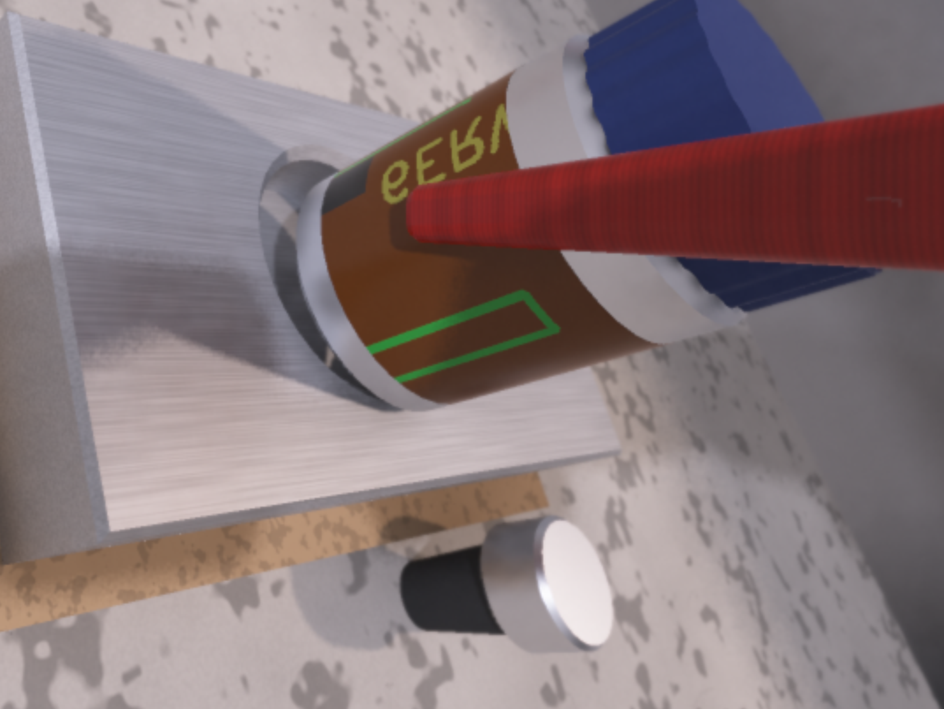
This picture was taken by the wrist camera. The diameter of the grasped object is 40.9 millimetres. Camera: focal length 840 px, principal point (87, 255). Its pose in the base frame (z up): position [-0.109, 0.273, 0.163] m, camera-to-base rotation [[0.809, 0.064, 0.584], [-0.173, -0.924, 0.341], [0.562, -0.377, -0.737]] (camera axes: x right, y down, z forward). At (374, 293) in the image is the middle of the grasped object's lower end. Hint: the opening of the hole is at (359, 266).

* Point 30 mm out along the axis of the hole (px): (527, 189)
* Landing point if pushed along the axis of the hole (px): (369, 295)
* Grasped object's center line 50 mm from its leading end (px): (707, 152)
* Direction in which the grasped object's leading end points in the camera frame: [-0.56, 0.38, 0.74]
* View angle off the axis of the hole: 58°
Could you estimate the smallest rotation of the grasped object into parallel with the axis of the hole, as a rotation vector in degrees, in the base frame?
[0, 0, 0]
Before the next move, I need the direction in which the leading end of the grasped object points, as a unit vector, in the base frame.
[0.00, 0.00, -1.00]
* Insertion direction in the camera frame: [-0.56, 0.38, 0.74]
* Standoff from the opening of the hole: 1.1 mm
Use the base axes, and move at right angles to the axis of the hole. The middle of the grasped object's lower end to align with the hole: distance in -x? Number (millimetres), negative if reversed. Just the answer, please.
0.5
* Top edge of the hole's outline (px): (303, 155)
